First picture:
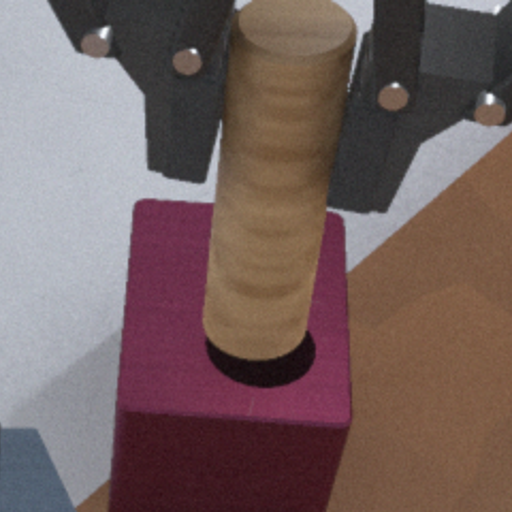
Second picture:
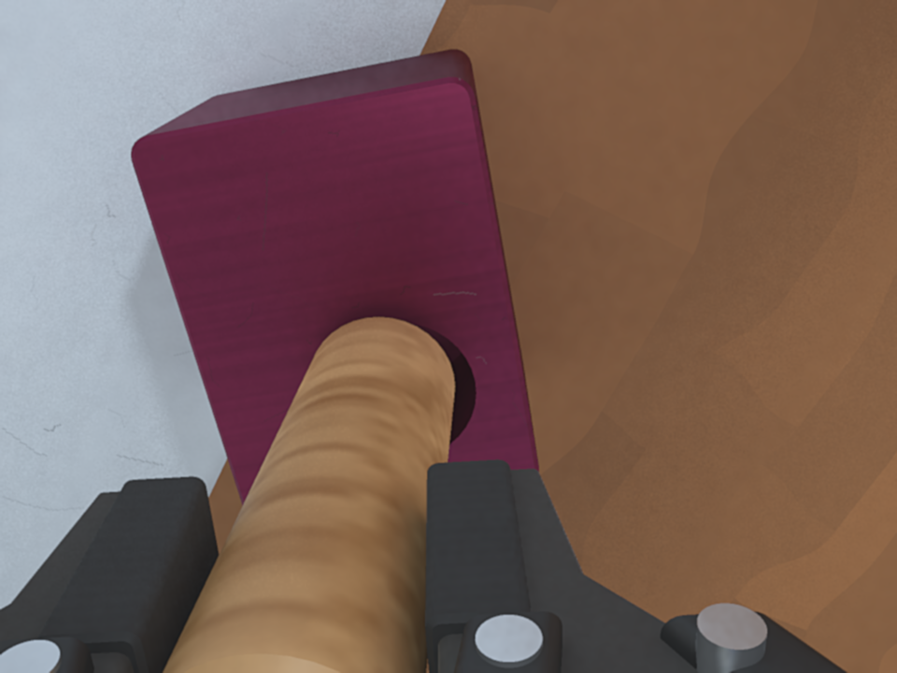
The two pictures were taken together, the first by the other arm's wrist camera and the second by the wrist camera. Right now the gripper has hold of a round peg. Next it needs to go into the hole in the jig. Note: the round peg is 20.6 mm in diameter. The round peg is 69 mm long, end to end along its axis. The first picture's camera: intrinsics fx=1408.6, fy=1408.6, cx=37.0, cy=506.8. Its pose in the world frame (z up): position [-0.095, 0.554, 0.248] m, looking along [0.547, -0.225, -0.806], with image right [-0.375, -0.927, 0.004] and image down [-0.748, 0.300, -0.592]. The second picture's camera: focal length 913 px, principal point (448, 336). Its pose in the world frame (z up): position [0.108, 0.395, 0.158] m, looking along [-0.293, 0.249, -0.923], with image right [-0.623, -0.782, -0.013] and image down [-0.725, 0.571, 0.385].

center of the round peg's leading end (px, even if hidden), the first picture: (253, 326)
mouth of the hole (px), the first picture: (260, 346)
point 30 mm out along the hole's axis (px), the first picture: (281, 235)
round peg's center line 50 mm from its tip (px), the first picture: (281, 120)
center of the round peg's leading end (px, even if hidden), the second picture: (382, 382)
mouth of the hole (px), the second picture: (399, 393)
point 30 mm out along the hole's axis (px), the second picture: (383, 508)
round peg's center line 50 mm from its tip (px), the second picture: (319, 608)
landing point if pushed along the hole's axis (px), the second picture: (384, 375)
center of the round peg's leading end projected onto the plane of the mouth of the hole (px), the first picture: (252, 334)
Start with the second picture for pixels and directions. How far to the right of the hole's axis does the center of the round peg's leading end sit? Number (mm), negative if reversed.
-2.7
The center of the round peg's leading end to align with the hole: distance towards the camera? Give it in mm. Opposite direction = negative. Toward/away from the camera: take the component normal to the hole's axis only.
-2.4
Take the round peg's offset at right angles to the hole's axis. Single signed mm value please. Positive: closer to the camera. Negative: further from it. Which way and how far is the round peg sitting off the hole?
2.4
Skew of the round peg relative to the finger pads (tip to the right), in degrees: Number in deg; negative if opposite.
4
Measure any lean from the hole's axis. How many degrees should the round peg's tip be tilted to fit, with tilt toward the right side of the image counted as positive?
-2°
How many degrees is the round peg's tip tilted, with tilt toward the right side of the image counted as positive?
2°
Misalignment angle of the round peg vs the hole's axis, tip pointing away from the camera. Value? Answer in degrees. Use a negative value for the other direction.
1
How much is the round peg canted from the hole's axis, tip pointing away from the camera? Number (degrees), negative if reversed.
1
